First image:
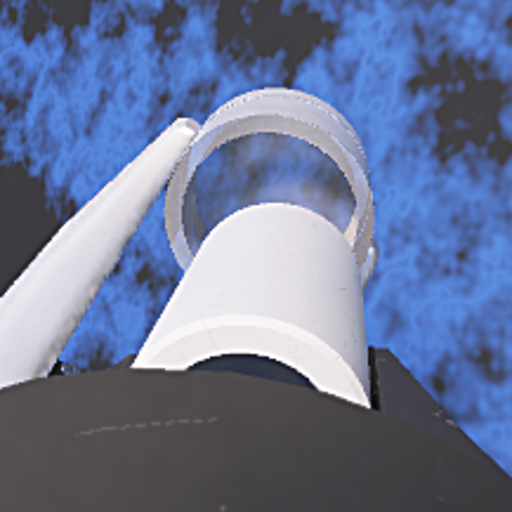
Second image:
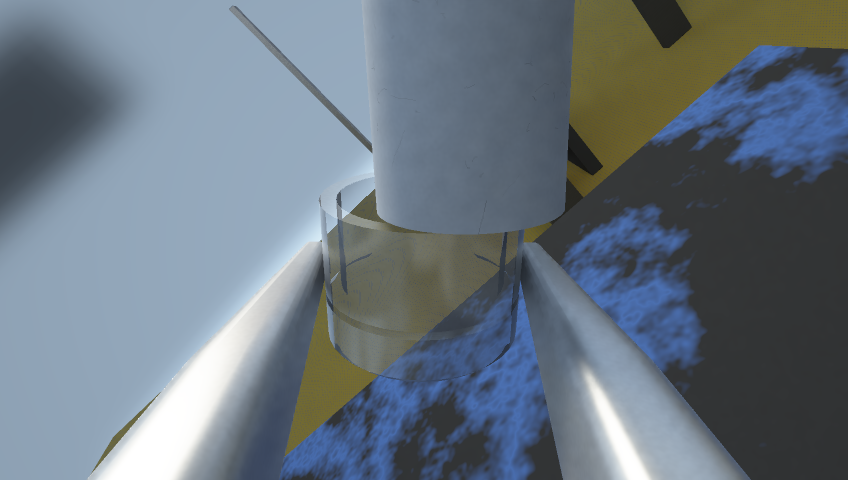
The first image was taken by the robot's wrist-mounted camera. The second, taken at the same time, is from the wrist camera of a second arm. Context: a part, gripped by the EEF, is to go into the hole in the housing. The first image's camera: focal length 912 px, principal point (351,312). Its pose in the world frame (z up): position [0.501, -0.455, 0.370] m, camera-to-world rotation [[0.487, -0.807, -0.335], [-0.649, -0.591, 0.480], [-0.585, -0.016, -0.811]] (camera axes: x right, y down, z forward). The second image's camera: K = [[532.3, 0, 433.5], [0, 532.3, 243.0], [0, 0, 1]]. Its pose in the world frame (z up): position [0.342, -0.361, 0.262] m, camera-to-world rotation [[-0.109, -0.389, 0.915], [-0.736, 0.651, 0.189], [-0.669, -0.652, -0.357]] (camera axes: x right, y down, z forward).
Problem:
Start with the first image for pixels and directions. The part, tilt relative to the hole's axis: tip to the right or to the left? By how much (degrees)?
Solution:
1° right
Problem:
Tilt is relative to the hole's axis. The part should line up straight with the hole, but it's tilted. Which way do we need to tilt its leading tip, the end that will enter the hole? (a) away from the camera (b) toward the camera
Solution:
b
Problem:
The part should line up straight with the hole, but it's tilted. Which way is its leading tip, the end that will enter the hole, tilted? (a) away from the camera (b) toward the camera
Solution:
a
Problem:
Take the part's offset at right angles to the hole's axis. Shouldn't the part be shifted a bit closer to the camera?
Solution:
Yes
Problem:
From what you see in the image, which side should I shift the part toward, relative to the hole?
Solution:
The left
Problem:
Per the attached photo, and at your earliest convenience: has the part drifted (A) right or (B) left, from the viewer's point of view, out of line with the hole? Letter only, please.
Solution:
A
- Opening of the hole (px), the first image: (269,219)
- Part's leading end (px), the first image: (277,286)
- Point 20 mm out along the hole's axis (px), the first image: (262,252)
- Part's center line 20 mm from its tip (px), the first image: (270,317)
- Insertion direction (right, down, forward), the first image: [-0.01, -0.39, 0.92]
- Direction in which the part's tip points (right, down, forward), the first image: [-0.01, -0.32, 0.95]
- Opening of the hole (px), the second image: (423,195)
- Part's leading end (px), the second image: (469,205)
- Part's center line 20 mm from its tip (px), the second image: (468,94)
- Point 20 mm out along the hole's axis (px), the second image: (423,95)
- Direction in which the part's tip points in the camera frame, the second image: [0.03, 0.94, 0.33]
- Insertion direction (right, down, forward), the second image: [-0.01, 0.92, 0.39]
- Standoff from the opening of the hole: 0.16 cm
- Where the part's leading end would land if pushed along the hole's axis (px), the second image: (469,213)
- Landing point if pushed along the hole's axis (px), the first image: (277,283)
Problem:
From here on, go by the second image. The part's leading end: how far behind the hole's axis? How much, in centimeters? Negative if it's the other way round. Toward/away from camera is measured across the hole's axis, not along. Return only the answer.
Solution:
-1.03
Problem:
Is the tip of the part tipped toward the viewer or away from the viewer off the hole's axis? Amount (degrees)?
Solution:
4° toward
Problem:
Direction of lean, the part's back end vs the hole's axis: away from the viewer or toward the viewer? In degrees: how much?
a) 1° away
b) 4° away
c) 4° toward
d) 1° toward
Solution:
b
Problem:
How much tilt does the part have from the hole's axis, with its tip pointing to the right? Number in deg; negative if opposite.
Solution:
+3
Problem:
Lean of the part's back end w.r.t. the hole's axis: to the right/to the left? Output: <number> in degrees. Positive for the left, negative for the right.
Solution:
+3
